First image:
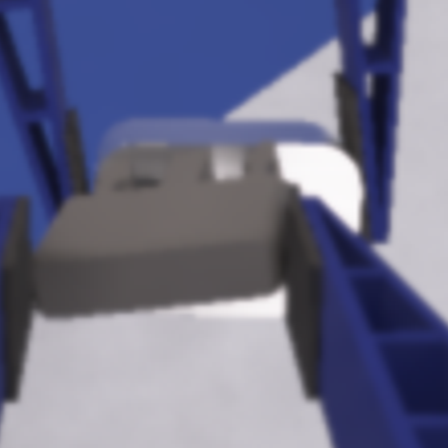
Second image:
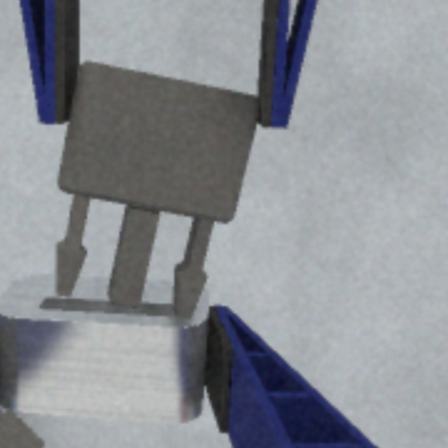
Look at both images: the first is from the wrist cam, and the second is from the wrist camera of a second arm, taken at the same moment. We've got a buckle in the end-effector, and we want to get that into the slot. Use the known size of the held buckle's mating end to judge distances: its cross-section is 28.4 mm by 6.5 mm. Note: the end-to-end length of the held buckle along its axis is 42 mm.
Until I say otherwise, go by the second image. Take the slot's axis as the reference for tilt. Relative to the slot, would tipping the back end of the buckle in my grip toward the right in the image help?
No
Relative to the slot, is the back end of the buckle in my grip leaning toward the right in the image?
Yes
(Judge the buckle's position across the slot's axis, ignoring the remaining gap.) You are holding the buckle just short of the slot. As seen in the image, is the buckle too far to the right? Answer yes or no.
Yes
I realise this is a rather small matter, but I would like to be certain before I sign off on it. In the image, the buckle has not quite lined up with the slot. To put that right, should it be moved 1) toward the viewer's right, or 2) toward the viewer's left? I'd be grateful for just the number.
2
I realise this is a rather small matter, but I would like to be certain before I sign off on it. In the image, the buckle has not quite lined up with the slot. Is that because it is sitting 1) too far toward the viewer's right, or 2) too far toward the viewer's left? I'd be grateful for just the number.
1
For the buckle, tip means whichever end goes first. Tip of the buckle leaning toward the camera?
Yes
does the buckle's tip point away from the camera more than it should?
no
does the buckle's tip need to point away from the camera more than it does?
yes
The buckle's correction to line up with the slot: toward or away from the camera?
Away
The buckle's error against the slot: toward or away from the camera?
Toward
